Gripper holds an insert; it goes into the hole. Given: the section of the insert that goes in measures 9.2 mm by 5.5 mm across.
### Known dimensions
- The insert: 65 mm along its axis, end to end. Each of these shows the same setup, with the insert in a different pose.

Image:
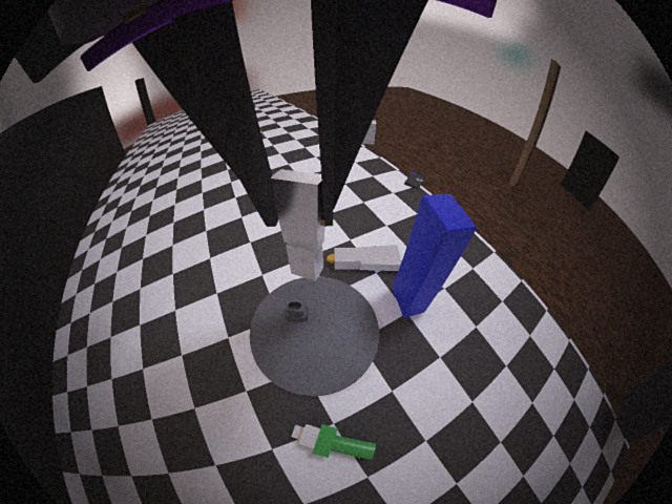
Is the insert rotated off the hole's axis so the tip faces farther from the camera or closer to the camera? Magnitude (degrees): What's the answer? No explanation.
6 degrees closer
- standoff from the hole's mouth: 35.6 mm

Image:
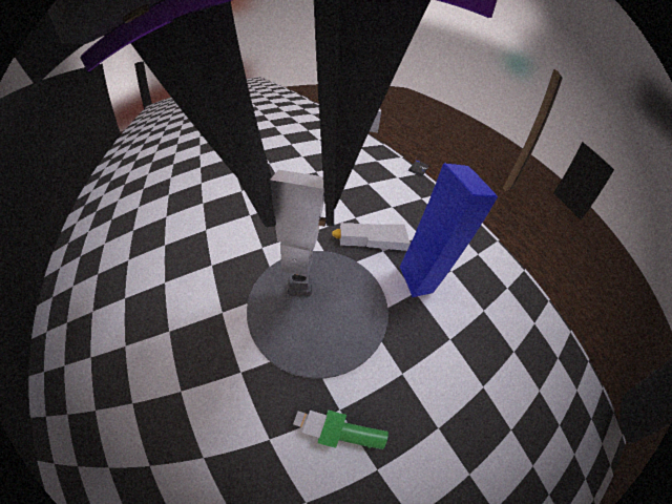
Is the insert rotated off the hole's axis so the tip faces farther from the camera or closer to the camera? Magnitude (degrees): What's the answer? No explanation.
2 degrees closer
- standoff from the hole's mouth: 12.6 mm

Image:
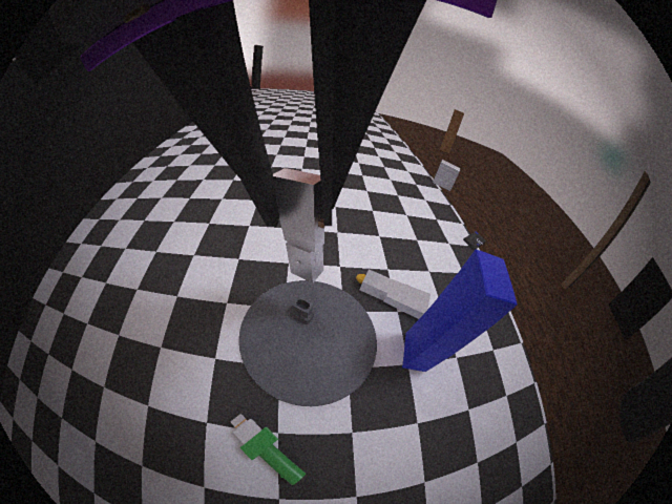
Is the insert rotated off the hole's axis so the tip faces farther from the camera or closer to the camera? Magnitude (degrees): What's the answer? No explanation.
5 degrees closer
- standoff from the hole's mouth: 28.7 mm

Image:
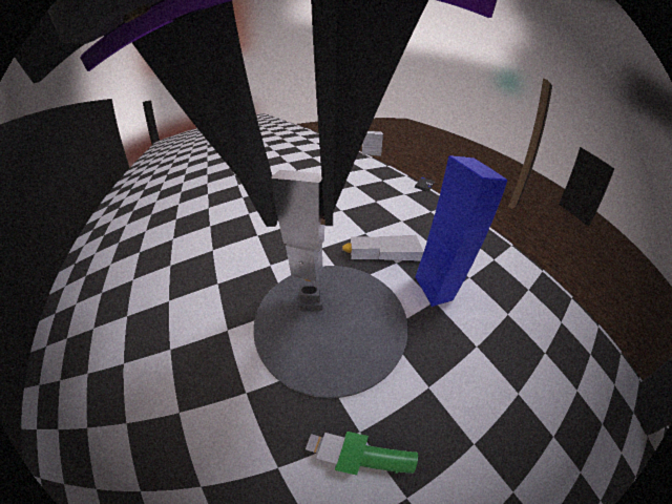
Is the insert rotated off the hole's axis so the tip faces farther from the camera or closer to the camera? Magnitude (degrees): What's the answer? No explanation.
0 degrees
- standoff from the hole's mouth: 9.2 mm

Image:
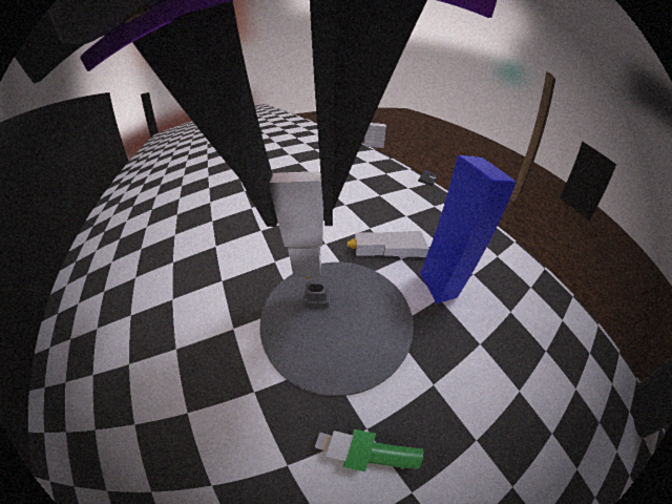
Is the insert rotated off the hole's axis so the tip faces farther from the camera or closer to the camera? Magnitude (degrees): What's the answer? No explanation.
0 degrees
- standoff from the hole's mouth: 8.2 mm

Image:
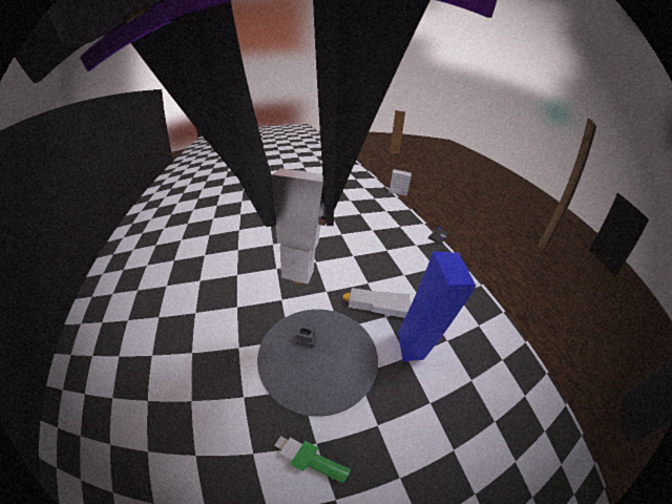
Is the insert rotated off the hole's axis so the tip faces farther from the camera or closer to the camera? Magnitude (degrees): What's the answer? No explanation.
2 degrees closer
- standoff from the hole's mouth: 63.2 mm

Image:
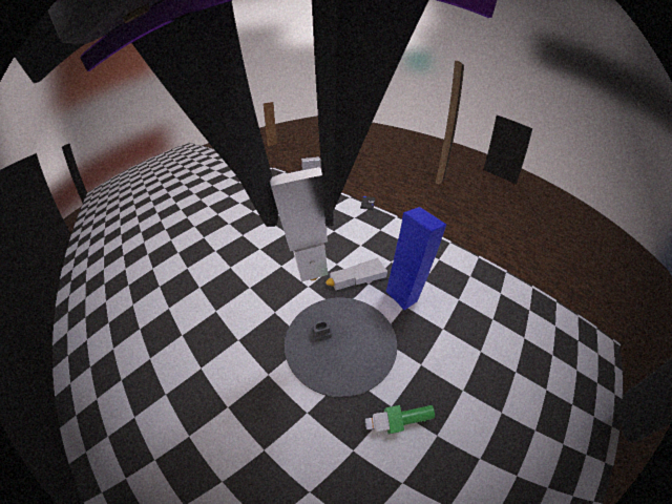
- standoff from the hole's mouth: 68.8 mm

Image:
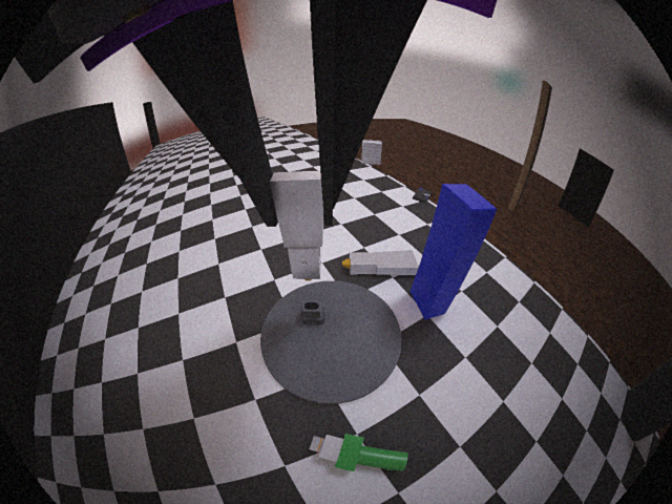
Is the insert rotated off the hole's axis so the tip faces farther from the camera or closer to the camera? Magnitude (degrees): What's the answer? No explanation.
0 degrees
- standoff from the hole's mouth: 27.0 mm
